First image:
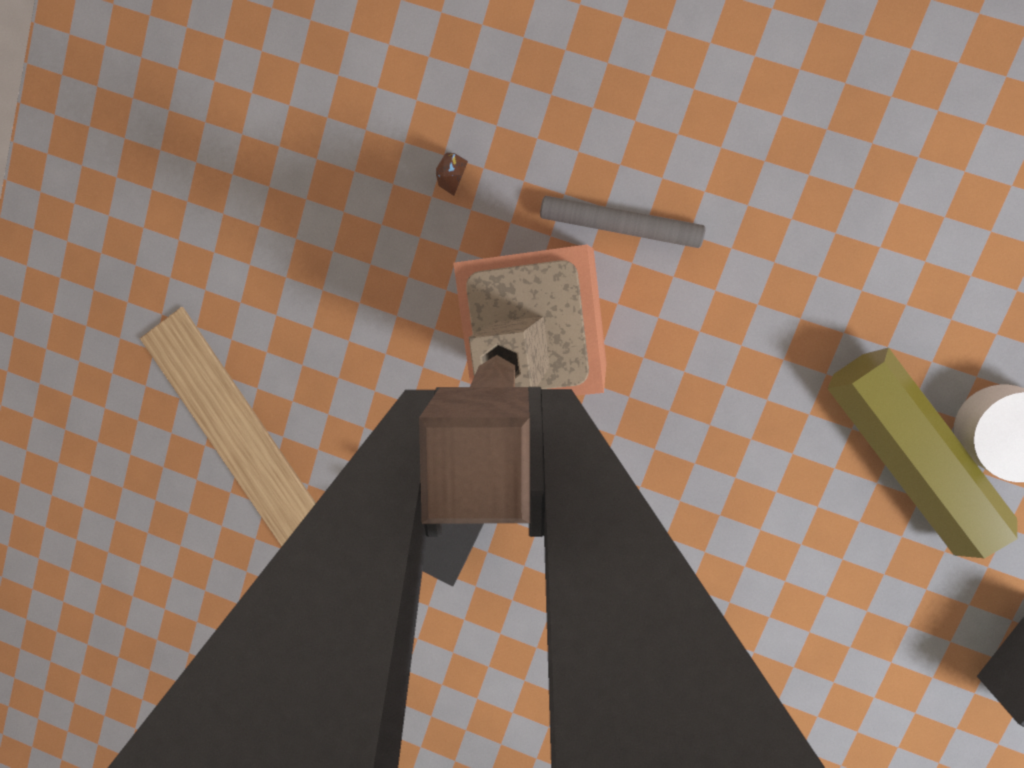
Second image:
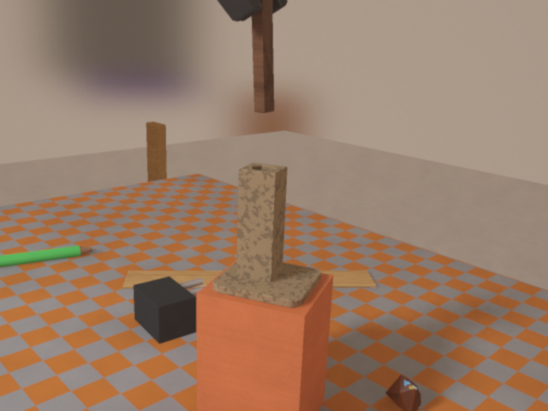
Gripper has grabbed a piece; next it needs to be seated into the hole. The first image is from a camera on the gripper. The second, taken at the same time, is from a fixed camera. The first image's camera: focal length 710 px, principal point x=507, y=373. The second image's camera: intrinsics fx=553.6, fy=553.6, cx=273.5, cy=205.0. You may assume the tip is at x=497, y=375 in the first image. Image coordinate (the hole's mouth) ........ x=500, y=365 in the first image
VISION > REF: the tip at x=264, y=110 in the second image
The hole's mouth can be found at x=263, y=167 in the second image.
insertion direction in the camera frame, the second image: [-0.04, 0.96, 0.29]
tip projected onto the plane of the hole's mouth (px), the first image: x=512, y=360
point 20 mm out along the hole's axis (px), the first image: x=487, y=377
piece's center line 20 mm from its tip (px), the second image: x=263, y=62
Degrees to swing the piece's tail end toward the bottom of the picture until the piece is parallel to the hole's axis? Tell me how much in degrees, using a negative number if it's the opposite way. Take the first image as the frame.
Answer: 0
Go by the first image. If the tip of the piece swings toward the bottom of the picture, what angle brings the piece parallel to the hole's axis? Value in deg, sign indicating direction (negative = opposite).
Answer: 0
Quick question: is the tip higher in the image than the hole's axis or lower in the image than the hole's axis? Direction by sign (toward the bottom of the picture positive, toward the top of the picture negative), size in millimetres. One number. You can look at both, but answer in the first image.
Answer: -1
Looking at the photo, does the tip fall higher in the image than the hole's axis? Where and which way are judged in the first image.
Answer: yes
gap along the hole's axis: 26 mm
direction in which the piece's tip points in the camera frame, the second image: [0.02, 0.92, 0.40]
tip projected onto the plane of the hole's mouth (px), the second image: x=262, y=169
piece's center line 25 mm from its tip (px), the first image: x=492, y=394
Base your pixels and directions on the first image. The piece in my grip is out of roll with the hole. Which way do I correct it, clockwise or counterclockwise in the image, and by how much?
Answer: Counterclockwise, by 7°.
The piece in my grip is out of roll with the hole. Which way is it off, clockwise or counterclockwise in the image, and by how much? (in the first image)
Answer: Clockwise, by 7°.
